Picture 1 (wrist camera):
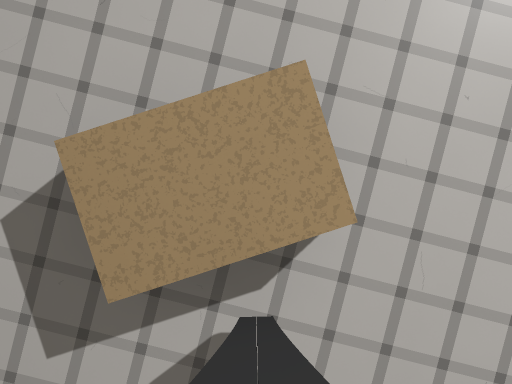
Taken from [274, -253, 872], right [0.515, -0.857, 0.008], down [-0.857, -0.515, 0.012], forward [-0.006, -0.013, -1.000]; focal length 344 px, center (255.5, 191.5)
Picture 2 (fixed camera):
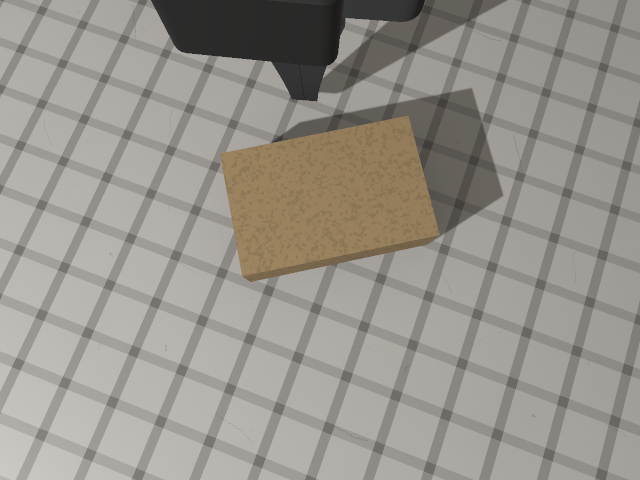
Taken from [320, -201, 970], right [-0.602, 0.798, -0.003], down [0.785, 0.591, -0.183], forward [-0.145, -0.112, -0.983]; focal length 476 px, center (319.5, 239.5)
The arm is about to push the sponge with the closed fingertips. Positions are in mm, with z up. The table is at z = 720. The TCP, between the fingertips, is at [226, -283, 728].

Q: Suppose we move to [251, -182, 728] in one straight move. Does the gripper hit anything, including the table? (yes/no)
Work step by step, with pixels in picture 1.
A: Path of the gripper's tip: [256, 320] to [79, 147]
Height above the table: 8 mm to 8 mm
After 27 mm, a finger hits the sponge at [182, 277].
Answer: yes
